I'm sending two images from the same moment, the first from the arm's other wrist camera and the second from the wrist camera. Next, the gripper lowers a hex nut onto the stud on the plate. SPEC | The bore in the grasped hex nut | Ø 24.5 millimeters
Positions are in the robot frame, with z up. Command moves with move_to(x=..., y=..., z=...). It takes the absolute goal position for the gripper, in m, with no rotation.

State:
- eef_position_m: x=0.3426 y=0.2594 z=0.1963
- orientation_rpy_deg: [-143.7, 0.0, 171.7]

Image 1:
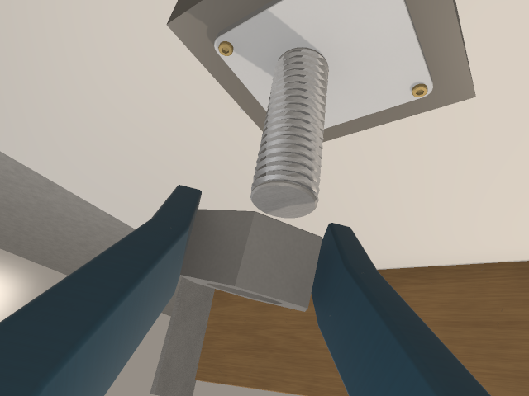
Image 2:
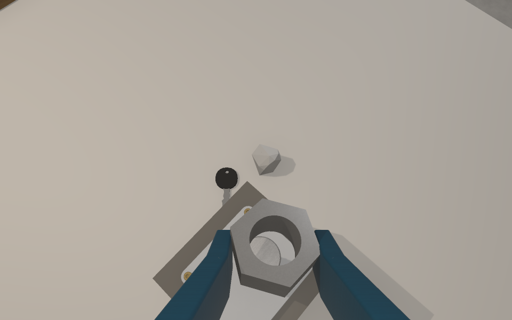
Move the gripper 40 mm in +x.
move_to(x=0.3826, y=0.2594, z=0.1963)
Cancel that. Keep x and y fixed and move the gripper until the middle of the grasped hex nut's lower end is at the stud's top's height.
move_to(x=0.3426, y=0.2594, z=0.1840)
